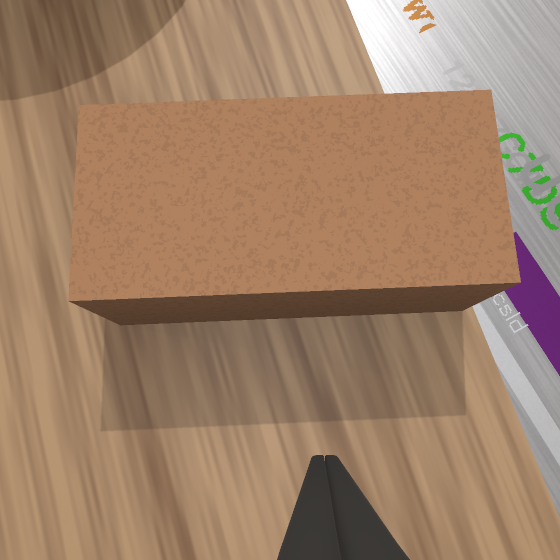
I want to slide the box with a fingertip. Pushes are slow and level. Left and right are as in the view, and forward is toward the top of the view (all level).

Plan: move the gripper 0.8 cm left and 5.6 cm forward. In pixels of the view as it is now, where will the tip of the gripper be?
[287, 225]

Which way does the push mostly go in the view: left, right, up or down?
up

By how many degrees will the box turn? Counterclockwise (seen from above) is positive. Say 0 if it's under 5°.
0
